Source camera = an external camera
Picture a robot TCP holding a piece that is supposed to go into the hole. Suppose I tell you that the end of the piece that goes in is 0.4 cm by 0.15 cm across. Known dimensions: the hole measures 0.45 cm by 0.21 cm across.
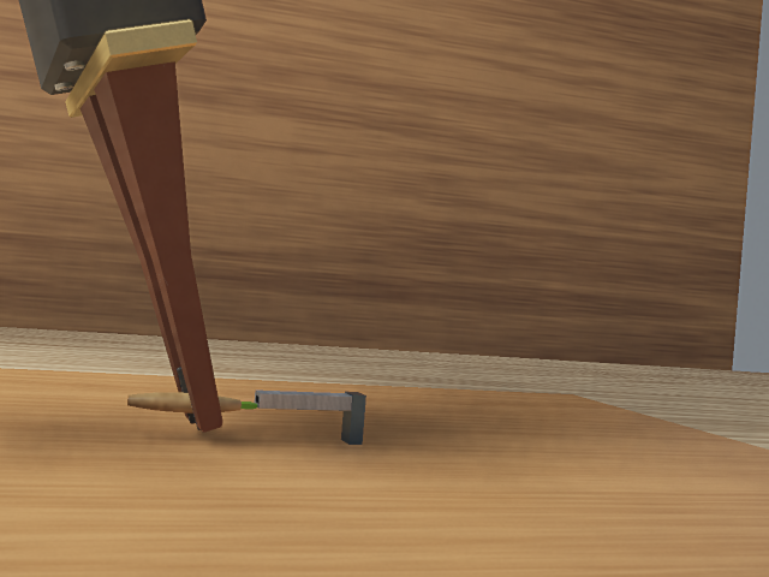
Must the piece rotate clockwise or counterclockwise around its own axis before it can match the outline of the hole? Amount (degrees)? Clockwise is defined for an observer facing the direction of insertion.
Can't tell exactly from this view: somewhere between 4° clockwise and 39° counterclockwise. A closer look or another angle would help.

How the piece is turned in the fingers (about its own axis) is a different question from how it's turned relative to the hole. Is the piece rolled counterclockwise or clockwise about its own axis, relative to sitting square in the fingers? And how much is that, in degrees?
Unclear from this view: probably between 13° clockwise and 30° counterclockwise. I'd look again from closer, or from another side.

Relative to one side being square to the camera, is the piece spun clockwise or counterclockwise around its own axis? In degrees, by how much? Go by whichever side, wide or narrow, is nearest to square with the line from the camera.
Unclear from this view: probably between 34° clockwise and 8° counterclockwise. I'd look again from closer, or from another side.

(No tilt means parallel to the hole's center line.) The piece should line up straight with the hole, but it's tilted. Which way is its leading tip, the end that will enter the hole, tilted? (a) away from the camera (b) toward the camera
b

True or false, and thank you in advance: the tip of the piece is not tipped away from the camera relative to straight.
True
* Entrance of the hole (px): (257, 399)
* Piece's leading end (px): (256, 405)
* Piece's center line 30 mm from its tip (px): (155, 401)
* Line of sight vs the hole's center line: 77°
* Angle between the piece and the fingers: 72°

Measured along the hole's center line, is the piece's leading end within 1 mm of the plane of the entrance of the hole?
Yes
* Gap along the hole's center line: 0.000 m
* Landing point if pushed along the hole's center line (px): (257, 405)
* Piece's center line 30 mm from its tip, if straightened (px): (156, 402)
